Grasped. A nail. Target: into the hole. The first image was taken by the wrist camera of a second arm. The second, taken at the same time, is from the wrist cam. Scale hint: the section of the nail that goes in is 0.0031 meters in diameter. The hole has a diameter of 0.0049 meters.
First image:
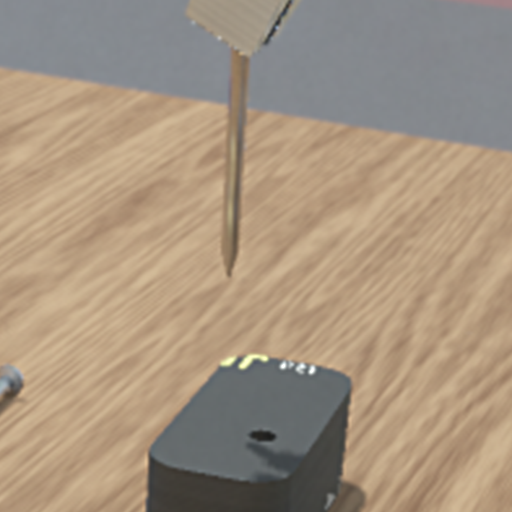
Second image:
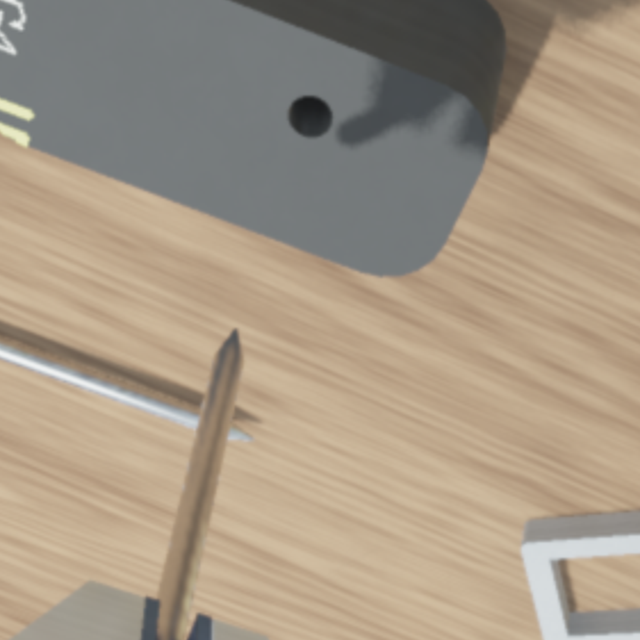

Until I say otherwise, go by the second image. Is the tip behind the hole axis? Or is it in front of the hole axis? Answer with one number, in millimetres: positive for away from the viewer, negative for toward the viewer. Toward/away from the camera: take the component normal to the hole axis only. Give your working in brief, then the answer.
The second image: tip at [235, 329], hole at [310, 116]
The first image: tip at [228, 278], hole at [262, 436]
Let g be the gap along the axis, d the offset away from the second image's camera, and s the offset to the right in the second image
s ≈ -0.3 mm
In the second image it looks 21.0 mm out along the axis: 0.52 g + 0.85 d = 21.0
In the first image it looks 25.4 mm out along the axis: 0.92 g + 0.08 d - 0.38 s = 25.4
Solving: g = 26.8 mm, d = 8.3 mm
Answer: 8.3

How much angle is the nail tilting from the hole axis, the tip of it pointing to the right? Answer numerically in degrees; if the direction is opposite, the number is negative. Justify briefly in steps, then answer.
Tip at [235, 329]
30 mm back along its center line: [184, 555]
If it were straight, that would be at [162, 546]
The difference has a component of 23.2 px to the right
At about 11.59 px/mm, that's 23.2 / 11.59 = 2.0 mm
Its back end leans asin(2.0 / 30) = 4° that way, so its tip points to the left
Answer: -4

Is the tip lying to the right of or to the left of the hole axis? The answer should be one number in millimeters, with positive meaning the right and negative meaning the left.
-0.3
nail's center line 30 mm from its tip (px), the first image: [238, 98]
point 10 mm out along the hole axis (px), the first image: [267, 381]
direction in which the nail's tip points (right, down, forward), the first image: [-0.05, 0.84, 0.54]
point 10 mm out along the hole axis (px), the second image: [293, 168]
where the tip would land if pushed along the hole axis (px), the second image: [286, 179]
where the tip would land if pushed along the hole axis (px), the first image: [217, 427]
